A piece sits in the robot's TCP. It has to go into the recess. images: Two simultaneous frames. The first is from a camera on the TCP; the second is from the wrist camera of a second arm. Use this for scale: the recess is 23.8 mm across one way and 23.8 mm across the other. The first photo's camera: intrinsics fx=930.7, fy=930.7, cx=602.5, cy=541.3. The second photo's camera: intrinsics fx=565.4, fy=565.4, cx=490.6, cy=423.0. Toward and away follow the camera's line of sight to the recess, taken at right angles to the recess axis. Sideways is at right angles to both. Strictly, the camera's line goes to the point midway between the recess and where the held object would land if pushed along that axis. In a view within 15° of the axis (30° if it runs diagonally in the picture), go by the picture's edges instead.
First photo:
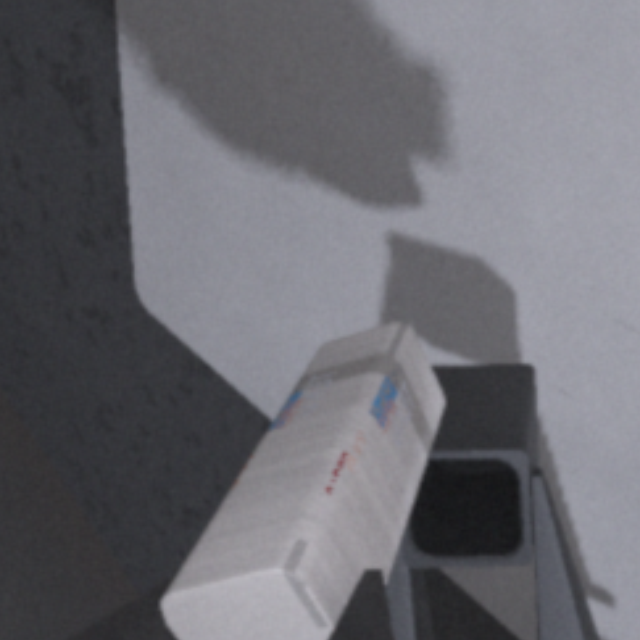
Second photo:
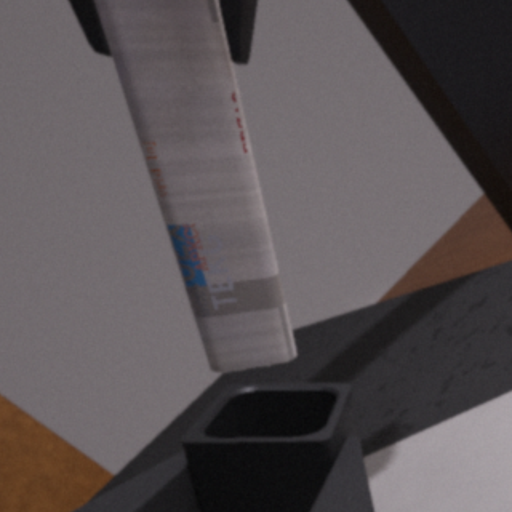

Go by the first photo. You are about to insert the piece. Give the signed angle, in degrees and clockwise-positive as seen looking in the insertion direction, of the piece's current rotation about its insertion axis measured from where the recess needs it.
-17°
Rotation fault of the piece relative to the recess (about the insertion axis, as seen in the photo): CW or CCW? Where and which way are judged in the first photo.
CCW
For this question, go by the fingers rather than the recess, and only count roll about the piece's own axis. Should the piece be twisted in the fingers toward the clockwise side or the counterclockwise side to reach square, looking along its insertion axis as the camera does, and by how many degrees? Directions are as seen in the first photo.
the clockwise side, 17 degrees
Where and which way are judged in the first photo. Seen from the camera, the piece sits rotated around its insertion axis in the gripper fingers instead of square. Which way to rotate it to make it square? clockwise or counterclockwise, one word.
clockwise
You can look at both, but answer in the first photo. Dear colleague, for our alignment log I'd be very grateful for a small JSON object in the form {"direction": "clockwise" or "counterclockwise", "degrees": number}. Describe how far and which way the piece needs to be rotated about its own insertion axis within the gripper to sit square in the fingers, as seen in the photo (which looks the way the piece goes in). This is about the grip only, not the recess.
{"direction": "clockwise", "degrees": 17}
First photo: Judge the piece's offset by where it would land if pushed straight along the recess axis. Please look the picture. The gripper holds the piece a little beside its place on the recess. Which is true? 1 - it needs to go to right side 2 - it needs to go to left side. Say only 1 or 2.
1
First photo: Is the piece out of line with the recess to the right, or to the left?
left
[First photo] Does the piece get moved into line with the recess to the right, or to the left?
right
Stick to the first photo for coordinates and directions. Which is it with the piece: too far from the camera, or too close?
Too close to the camera, 24.2 mm.
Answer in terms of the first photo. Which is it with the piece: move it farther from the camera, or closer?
Move it farther from the camera, 24.2 mm.
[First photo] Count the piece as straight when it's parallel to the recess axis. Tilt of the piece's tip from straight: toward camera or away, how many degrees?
Toward, 5°
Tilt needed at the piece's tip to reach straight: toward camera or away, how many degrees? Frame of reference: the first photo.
Away, 5°
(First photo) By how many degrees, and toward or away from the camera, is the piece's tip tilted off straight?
5 degrees, toward the camera.
